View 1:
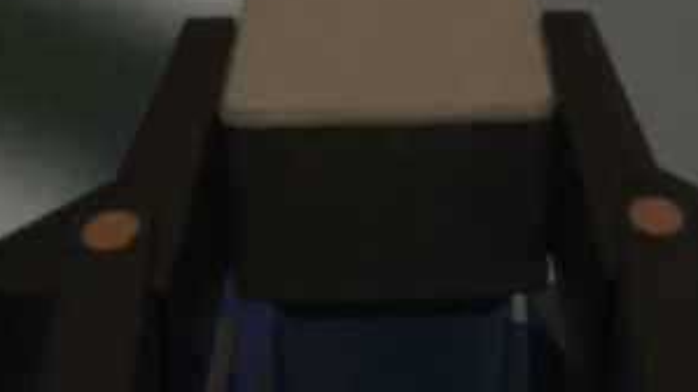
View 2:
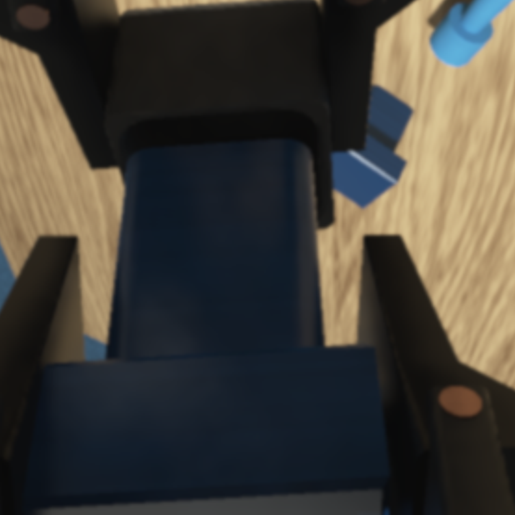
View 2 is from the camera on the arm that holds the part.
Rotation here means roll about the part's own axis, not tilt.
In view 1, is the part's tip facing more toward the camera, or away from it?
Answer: toward
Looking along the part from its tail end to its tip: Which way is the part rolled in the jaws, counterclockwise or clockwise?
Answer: counterclockwise
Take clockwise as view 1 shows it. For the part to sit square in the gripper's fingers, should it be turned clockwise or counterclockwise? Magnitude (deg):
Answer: 7° counterclockwise
